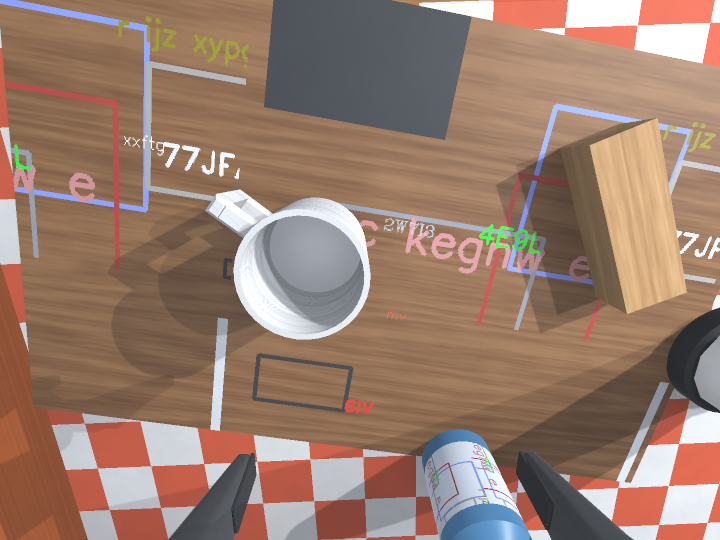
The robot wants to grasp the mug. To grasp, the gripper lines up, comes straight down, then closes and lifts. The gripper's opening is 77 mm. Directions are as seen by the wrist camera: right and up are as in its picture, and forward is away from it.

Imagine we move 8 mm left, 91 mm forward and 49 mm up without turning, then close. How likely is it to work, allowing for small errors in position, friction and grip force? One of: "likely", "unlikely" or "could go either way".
unlikely
